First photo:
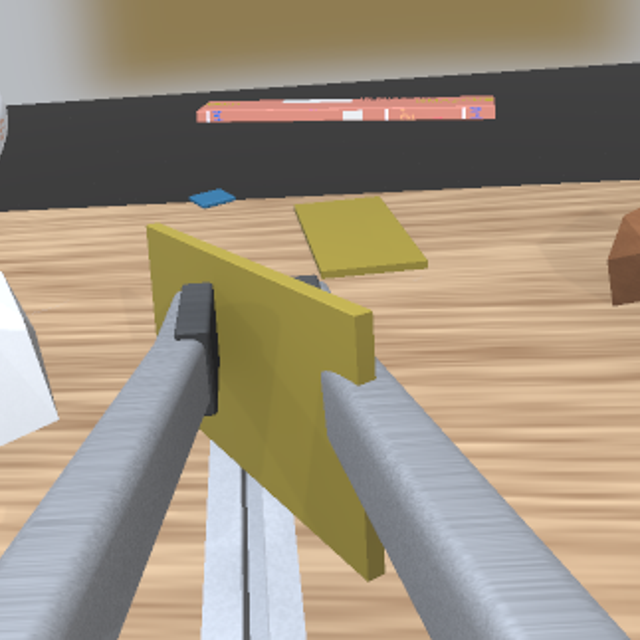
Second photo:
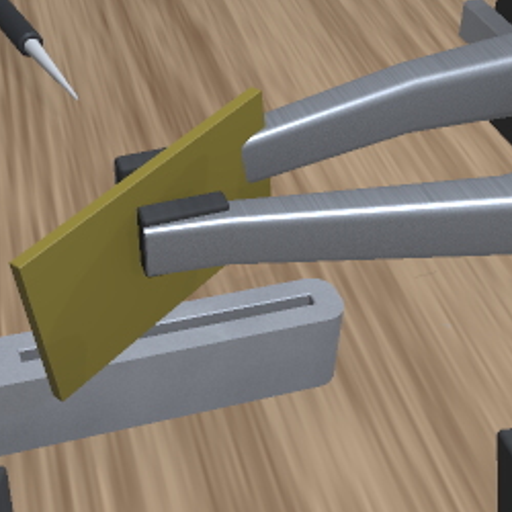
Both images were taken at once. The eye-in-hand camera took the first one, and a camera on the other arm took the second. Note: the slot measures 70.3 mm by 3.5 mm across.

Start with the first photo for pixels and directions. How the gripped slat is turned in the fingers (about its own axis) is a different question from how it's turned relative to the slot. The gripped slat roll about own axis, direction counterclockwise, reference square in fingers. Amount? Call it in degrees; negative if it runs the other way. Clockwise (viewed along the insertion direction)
+30
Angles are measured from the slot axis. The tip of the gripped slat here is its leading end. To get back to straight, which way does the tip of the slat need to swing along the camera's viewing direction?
Away from the camera
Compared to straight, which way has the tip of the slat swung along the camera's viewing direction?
Toward the camera
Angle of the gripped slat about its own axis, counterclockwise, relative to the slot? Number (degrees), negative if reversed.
+30
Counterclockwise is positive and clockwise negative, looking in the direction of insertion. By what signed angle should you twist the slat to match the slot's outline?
-30°
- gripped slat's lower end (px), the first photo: [248, 465]
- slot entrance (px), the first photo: [251, 496]
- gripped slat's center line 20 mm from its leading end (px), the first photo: [240, 359]
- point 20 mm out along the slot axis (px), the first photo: [242, 401]
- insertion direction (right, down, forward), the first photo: [0.09, 0.95, 0.29]
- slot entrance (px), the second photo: [171, 326]
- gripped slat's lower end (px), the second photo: [171, 304]
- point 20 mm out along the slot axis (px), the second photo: [171, 259]
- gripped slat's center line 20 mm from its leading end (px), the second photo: [158, 238]
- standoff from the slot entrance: 7 mm
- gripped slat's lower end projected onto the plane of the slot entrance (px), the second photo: [171, 326]
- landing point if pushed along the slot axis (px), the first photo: [251, 496]
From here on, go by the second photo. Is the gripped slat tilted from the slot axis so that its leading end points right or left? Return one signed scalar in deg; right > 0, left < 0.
+8
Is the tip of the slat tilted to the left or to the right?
The tip is tilted to the right.
